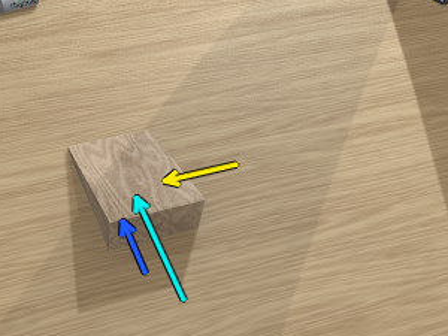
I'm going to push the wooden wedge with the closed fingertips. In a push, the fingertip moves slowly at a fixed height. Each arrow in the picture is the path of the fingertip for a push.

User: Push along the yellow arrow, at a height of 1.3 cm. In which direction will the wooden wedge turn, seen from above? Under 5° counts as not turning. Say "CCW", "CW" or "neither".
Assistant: neither
